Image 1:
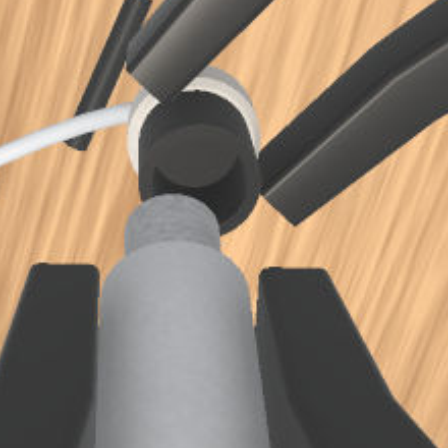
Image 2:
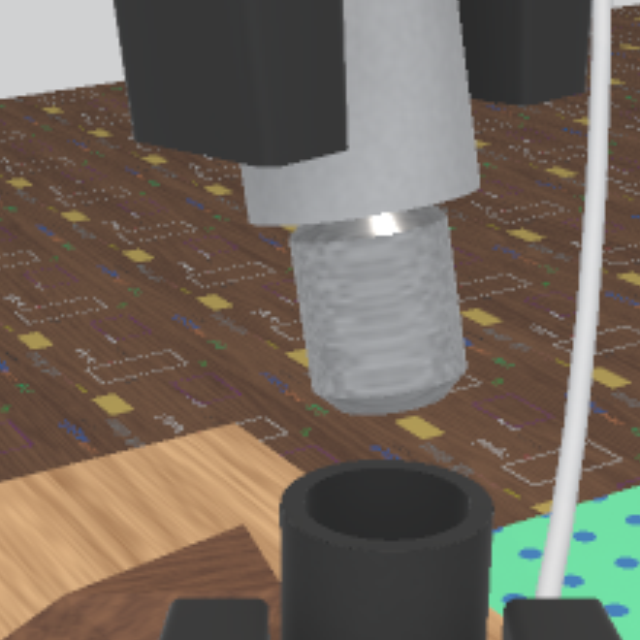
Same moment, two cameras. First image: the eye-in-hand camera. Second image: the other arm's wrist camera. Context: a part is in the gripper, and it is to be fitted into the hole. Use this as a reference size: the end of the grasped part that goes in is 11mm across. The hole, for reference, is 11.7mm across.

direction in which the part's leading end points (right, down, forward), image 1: [0.01, -0.55, 0.84]

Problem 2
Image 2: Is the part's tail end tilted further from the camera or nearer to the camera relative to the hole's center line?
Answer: further

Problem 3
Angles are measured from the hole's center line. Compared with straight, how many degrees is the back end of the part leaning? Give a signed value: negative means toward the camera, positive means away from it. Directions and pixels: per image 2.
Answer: +8°
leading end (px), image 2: (392, 400)
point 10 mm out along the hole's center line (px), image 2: (390, 368)

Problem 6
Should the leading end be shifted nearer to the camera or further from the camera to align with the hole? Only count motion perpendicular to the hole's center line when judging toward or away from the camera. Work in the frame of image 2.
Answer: nearer

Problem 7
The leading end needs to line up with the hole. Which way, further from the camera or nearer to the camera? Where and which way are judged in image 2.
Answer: nearer
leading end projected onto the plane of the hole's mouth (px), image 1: (170, 206)
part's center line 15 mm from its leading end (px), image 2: (362, 188)
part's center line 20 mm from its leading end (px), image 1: (176, 338)
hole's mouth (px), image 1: (199, 183)
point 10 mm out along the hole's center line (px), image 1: (204, 215)
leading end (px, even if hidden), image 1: (171, 225)
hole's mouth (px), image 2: (386, 503)
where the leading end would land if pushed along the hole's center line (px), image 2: (390, 475)

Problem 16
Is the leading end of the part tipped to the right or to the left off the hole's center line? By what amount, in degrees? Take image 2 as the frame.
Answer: 9 deg right

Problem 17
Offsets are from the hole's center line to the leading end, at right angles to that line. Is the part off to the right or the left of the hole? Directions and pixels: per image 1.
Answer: It's off to the left.

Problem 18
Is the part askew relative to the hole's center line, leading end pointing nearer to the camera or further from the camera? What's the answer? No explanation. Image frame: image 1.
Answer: nearer

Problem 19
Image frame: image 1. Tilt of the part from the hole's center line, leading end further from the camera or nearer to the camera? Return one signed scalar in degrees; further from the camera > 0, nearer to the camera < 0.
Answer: -13
